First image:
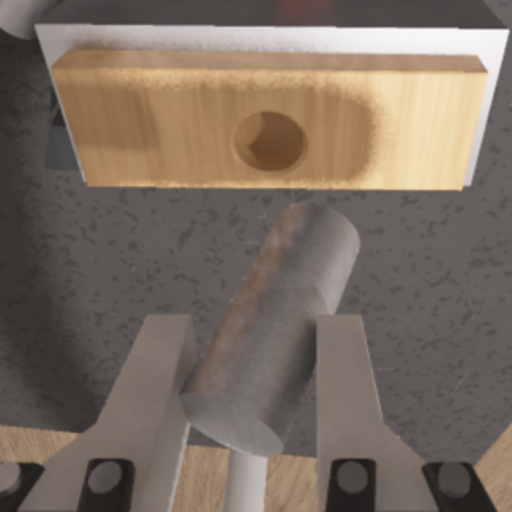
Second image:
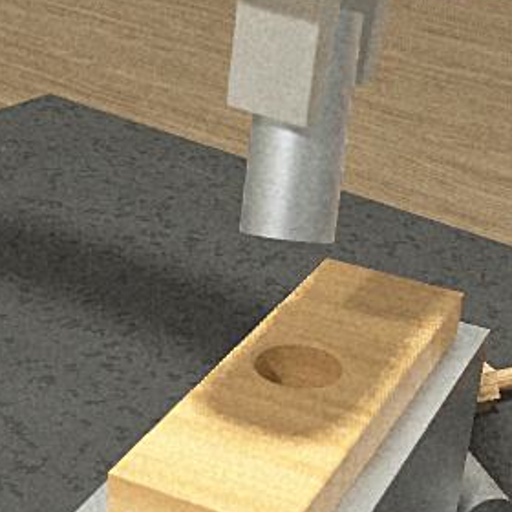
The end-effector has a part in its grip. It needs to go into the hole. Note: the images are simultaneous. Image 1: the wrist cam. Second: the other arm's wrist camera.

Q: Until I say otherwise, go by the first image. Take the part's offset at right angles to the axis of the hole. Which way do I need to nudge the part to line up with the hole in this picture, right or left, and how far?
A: Left, 16.1 mm

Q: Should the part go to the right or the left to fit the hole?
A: It should go to the left.

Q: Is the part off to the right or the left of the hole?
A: It's off to the right.

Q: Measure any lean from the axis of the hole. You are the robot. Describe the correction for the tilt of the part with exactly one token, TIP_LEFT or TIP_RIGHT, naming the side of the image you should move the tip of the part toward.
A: TIP_LEFT

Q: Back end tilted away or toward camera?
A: away
